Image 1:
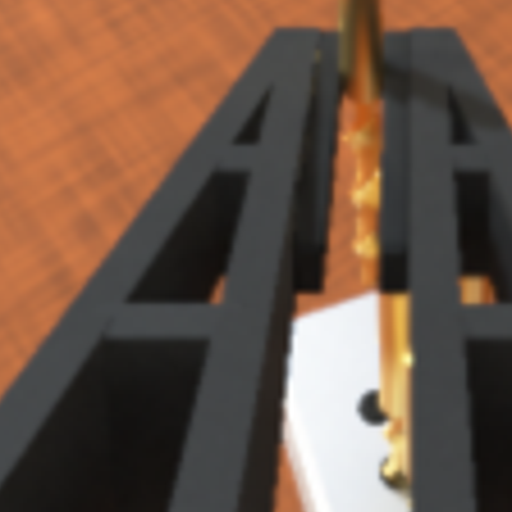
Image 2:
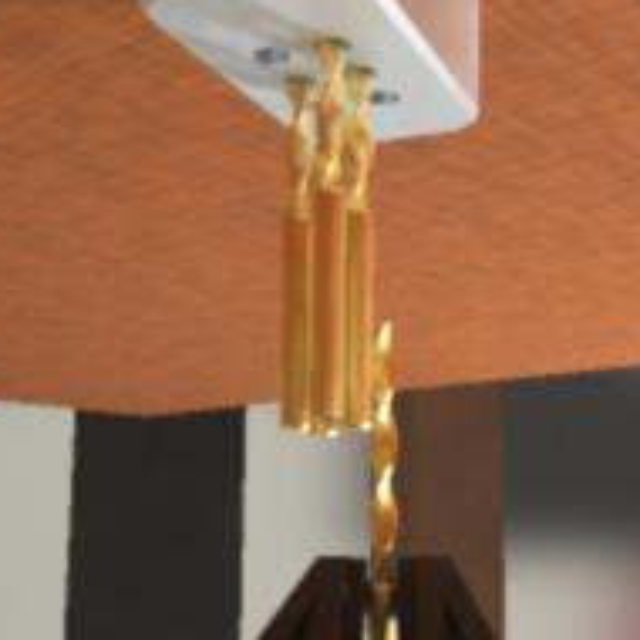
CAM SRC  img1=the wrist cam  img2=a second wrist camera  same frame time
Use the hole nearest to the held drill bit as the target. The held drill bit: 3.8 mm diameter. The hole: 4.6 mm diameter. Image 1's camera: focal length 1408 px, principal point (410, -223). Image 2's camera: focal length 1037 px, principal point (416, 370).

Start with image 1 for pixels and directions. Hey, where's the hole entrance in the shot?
(376, 407)
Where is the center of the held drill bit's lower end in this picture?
(370, 271)
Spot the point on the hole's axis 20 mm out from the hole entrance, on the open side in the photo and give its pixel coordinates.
(373, 326)
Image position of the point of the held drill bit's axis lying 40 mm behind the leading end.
(361, 39)
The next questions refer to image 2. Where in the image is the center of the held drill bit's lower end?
(383, 325)
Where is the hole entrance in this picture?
(383, 98)
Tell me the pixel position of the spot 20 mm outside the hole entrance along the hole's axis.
(382, 245)
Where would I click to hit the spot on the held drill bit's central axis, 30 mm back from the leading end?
(382, 562)
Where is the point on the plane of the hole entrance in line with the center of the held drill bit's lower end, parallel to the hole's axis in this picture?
(384, 100)
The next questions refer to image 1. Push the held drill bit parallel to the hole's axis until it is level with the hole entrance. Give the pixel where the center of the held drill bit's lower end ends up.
(374, 401)
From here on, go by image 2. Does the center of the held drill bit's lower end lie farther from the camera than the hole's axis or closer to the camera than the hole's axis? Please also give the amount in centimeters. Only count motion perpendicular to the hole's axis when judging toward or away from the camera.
farther, 0.08 cm
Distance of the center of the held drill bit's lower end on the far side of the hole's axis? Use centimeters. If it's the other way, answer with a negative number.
0.08
